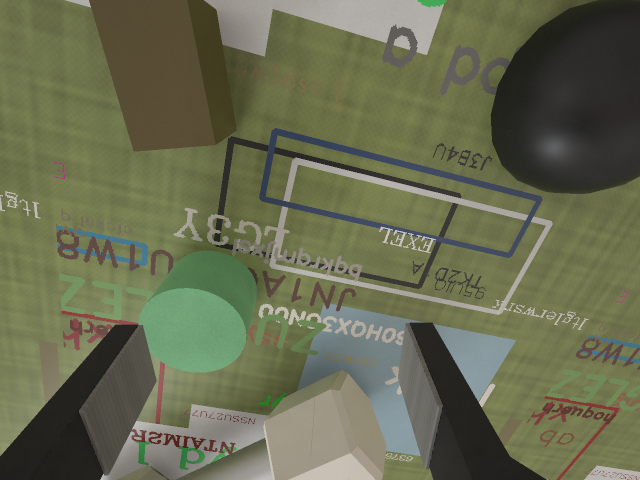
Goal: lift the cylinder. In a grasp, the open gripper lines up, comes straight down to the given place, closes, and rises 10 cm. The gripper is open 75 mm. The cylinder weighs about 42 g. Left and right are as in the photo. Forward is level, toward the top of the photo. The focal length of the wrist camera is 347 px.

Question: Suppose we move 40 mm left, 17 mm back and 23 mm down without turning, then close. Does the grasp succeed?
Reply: No.

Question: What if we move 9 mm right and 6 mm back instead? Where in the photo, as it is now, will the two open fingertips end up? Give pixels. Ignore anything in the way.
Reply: [183, 369] and [426, 366]

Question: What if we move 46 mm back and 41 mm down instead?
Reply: [207, 367] and [370, 365]

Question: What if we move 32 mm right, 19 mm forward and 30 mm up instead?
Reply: [229, 385] and [601, 380]
